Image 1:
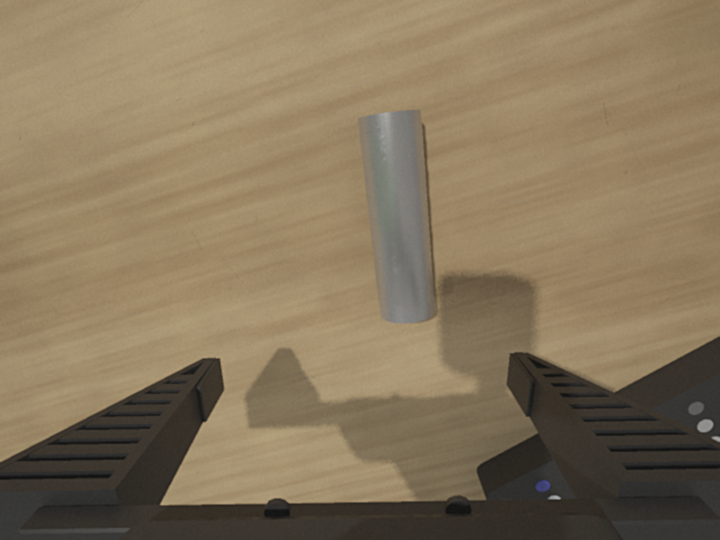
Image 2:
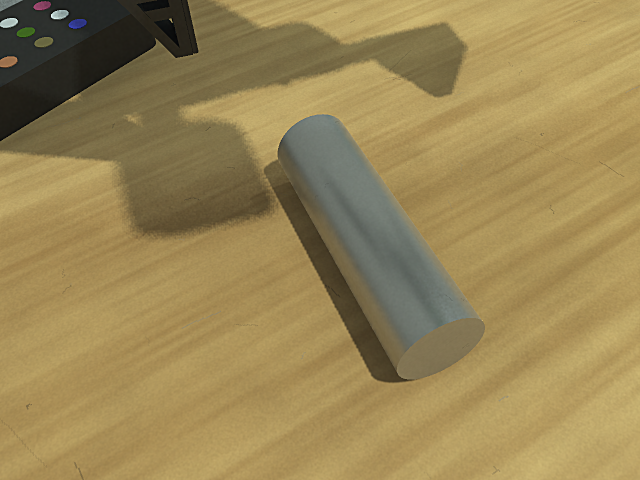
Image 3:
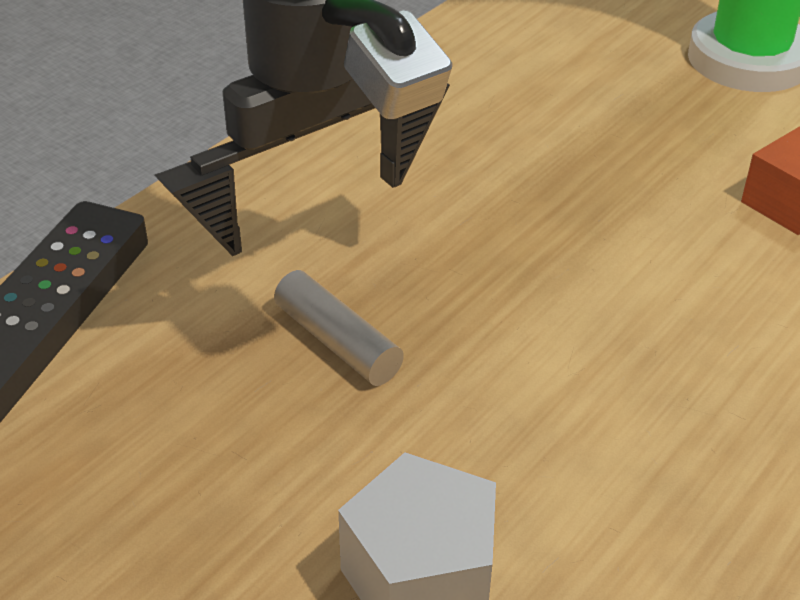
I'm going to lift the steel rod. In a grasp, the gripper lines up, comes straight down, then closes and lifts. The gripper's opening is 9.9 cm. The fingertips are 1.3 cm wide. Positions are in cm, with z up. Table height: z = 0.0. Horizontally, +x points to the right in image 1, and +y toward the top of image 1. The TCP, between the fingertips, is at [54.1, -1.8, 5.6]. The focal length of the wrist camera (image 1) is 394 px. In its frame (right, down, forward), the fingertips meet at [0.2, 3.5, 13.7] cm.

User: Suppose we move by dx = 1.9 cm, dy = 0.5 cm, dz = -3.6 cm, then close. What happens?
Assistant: It slips out of the fingers as they lift.

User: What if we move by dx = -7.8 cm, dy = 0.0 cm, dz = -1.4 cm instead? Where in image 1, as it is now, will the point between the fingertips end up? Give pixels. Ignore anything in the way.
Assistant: [158, 351]

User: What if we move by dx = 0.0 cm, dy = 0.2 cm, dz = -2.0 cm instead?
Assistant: [364, 337]
